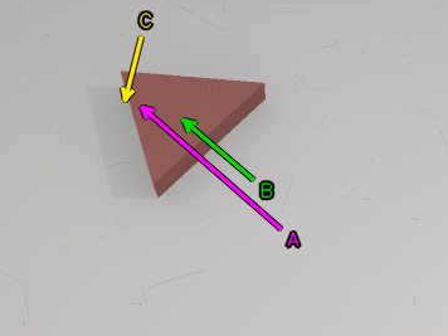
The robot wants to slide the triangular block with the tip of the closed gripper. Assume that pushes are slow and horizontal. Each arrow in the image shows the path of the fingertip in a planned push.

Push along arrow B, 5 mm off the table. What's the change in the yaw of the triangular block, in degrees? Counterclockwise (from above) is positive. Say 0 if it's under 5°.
0
